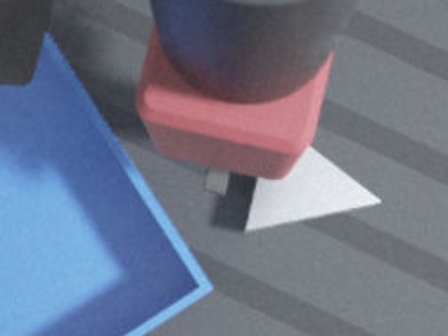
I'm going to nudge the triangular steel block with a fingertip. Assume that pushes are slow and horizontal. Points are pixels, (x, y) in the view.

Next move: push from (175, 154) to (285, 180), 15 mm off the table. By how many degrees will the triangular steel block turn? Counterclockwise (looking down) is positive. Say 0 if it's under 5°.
0
